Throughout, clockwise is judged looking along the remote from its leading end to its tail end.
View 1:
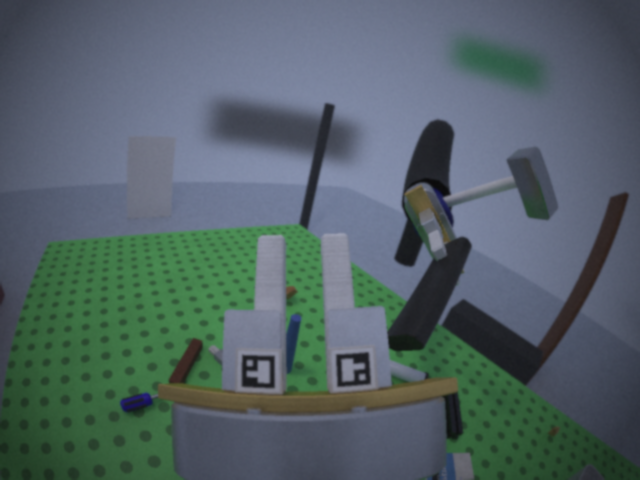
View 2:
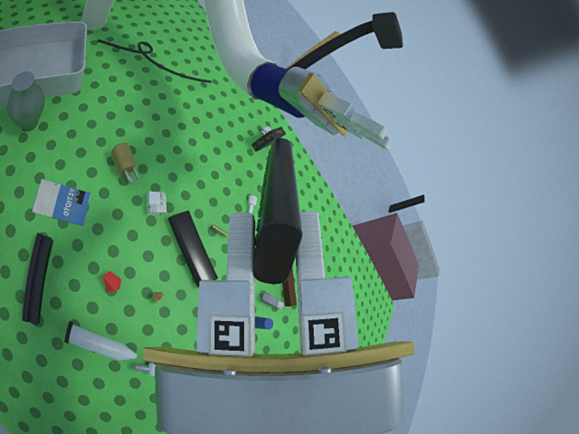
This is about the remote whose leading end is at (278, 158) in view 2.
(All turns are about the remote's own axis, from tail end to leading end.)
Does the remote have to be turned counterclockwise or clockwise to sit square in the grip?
clockwise
